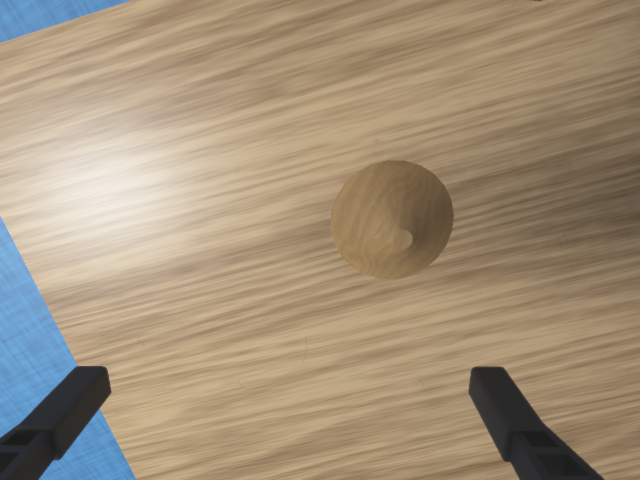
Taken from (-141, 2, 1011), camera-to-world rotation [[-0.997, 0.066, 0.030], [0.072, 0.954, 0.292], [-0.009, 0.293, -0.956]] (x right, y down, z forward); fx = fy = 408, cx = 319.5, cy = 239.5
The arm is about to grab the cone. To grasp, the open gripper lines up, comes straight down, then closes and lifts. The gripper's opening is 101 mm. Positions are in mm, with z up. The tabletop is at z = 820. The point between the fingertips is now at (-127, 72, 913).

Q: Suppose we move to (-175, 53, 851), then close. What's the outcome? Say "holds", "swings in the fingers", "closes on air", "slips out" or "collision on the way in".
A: closes on air

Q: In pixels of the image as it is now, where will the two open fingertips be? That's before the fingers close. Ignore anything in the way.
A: (290, 240) and (537, 239)

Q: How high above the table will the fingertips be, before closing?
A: 31 mm

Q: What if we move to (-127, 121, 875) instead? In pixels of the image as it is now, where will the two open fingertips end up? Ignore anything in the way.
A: (183, 422) and (432, 423)

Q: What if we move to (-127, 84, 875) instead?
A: (167, 343) and (433, 343)

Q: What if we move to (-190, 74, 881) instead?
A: (331, 319) and (619, 319)
